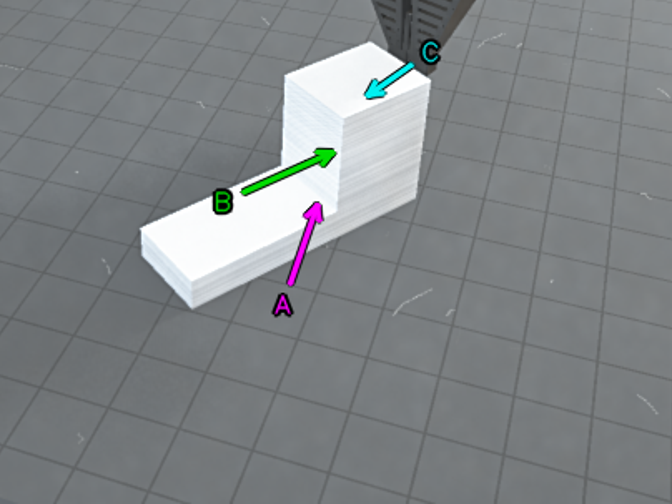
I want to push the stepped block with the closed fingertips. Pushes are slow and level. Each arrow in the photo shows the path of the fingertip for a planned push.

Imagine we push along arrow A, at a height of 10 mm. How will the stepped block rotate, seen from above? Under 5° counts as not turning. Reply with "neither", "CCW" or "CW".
CW
